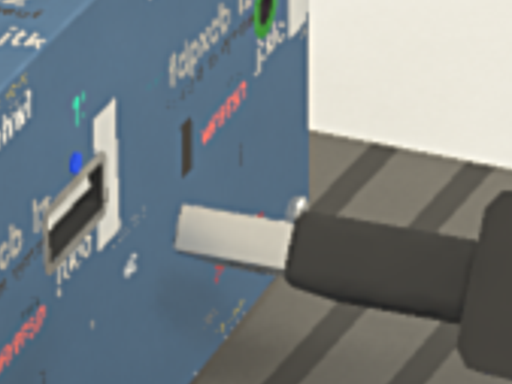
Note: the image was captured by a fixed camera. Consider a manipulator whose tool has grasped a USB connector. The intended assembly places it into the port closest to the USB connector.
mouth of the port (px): [75, 212]
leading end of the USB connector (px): [199, 235]
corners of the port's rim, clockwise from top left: [101, 159], [103, 206], [49, 265], [47, 218]
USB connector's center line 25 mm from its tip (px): [449, 279]
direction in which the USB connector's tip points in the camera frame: [-0.88, -0.20, 0.43]
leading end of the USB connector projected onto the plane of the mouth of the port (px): [74, 213]
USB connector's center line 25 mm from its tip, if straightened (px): [452, 279]

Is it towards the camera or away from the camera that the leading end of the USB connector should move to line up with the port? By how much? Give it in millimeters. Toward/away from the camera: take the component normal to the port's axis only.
0 mm

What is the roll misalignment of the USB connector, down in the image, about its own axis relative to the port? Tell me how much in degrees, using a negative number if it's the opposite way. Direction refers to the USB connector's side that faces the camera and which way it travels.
-34

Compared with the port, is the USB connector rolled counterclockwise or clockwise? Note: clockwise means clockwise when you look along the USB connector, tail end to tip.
clockwise
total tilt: 2°
